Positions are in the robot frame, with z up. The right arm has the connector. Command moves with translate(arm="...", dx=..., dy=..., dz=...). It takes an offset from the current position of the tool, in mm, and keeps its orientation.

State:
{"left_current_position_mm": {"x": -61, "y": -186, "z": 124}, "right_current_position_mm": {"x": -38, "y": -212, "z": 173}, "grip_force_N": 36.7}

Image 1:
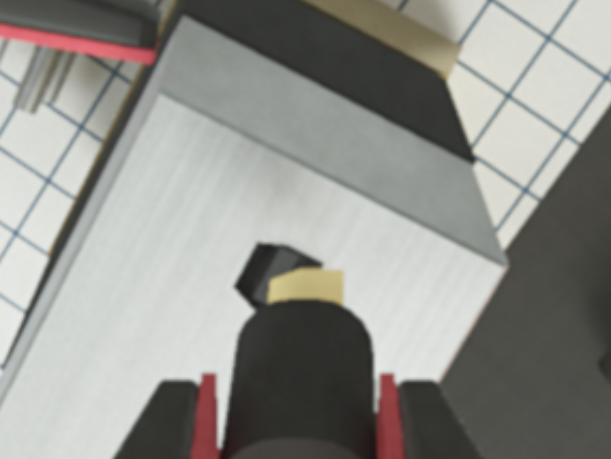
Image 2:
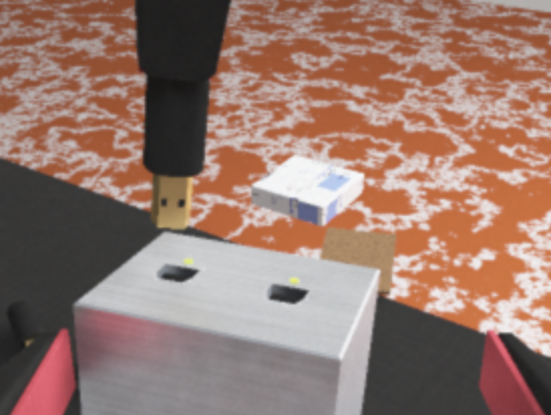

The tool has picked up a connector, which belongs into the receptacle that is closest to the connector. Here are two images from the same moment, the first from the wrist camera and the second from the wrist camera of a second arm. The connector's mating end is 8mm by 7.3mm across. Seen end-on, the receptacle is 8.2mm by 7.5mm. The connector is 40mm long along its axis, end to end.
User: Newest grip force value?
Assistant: 36.7 N
